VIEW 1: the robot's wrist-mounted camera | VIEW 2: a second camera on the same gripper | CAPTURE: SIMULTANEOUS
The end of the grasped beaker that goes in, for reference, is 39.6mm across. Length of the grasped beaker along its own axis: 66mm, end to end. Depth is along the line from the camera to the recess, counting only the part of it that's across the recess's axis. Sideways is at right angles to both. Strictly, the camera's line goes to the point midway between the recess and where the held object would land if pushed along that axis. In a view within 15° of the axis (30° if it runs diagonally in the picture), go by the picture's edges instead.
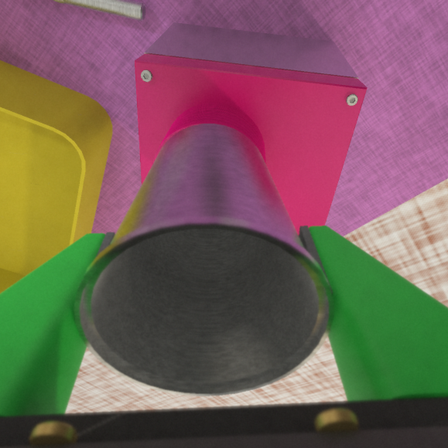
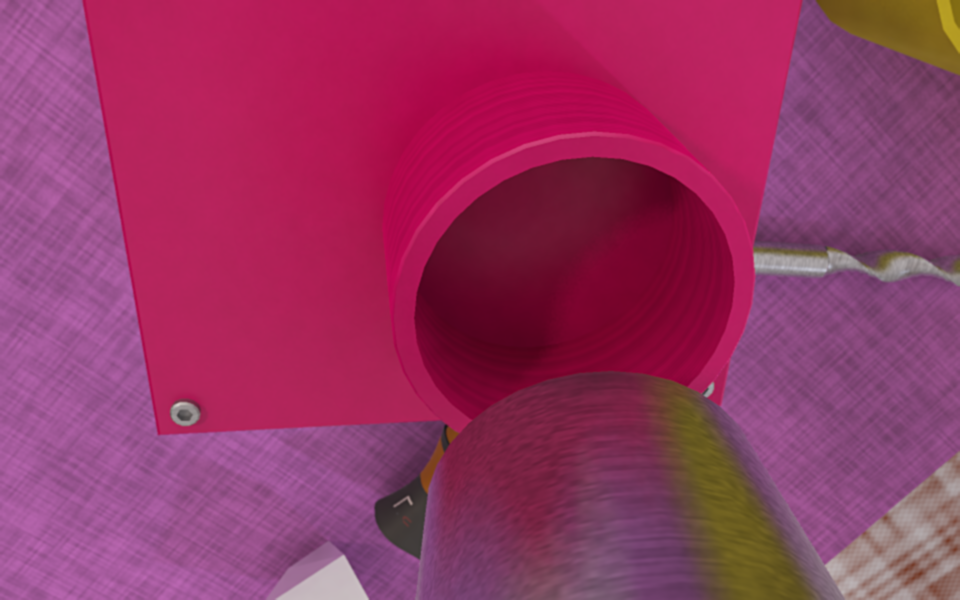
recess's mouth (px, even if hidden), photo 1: (208, 180)
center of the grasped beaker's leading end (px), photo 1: (210, 178)
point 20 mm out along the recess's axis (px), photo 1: (203, 204)
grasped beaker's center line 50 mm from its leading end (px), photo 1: (208, 274)
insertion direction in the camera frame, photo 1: [0.06, -0.57, 0.82]
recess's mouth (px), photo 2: (577, 311)
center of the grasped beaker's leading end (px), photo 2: (593, 509)
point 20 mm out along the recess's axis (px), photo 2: (616, 397)
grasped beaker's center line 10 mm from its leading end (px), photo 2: (607, 573)
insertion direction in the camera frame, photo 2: [-0.13, -0.48, 0.87]
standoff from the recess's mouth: 23.5 mm
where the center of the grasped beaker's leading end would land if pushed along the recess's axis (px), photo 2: (552, 395)
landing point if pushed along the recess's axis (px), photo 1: (216, 151)
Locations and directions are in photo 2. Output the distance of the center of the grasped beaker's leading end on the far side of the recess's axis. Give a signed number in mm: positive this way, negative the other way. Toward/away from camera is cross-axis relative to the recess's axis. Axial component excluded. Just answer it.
11.6
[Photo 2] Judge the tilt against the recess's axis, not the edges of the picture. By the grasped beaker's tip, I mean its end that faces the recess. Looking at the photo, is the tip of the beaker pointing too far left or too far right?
It's pointing too far right.
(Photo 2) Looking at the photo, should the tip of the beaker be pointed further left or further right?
It should be pointed further left.
